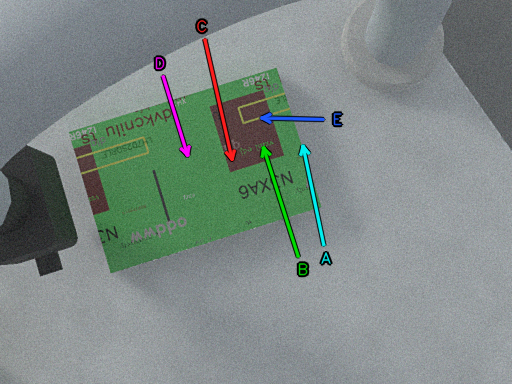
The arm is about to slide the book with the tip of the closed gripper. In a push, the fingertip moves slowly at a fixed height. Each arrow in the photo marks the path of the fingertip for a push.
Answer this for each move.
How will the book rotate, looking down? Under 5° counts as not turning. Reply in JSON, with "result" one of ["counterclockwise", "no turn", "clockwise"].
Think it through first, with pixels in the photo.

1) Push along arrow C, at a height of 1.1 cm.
Center of mass: [195, 170]
Path: [204, 39] to [232, 159]
Looking along the push, its line passes 3.4 cm left of the center of mass.
Pushing on the left turns it clockwise.
Answer: {"result": "clockwise"}
